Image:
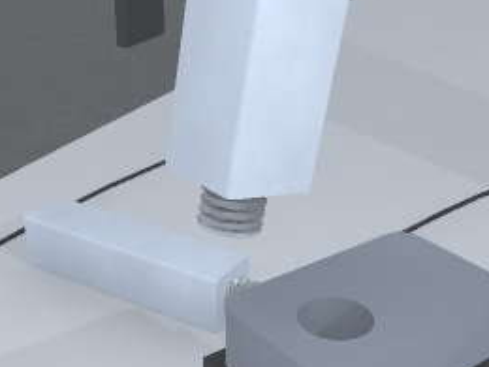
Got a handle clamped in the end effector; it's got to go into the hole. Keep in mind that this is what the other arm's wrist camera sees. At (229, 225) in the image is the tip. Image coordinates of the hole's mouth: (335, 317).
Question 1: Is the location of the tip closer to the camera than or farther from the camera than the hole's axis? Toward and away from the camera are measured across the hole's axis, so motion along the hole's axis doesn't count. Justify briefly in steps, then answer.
Tip at (229, 225), hole at (335, 317)
Gap along the axis ≈ 13.3 mm
Pushed straight in, it lands at (228, 273)
Its miss has a component of 37.6 px farther from the camera
Scale that way ≈ 2.27 px/mm
Offset = 37.6 / 2.27 = 16.6 mm
Final answer: Farther
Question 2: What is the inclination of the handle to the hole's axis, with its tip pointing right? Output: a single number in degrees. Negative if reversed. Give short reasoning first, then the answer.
Tip at (229, 225)
50 mm back along its center line: (265, 6)
If it were straight, that would be at (232, 7)
The difference has a component of 31.6 px right
At about 4.81 px/mm, that's 31.6 / 4.81 = 6.6 mm
Its back end leans asin(6.6 / 50) = 8° that way, so its tip points left
Final answer: -8
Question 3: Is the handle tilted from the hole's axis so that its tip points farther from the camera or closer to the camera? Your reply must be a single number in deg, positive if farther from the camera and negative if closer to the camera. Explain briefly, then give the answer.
If it were straight, the handle would be seen about 63° from end-on
It's seen about 70° from end-on
Its back end leans 70 - 63 = 7° farther from the camera, so its tip points closer to the camera
Final answer: -7
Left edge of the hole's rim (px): (296, 315)
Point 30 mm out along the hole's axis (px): (347, 197)
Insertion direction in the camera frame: [-0.03, 0.86, 0.51]
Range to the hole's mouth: 17.9 cm
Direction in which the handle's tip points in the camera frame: [-0.17, 0.90, 0.39]
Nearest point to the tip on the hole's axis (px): (340, 267)
